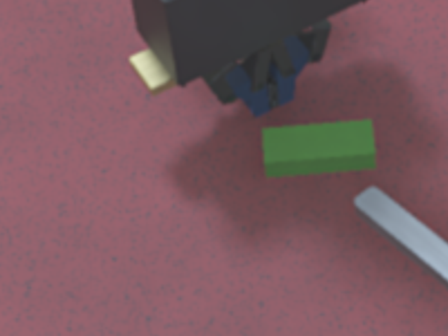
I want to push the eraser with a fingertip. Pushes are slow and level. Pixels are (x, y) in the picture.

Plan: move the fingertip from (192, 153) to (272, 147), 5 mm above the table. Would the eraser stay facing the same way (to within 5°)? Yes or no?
Yes
